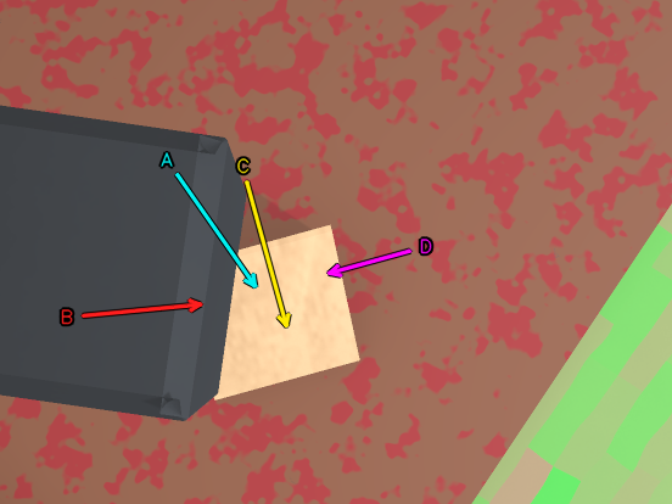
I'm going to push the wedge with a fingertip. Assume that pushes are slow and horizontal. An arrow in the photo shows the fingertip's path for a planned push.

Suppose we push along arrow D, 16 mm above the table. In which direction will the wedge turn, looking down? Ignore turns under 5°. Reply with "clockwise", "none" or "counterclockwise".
none
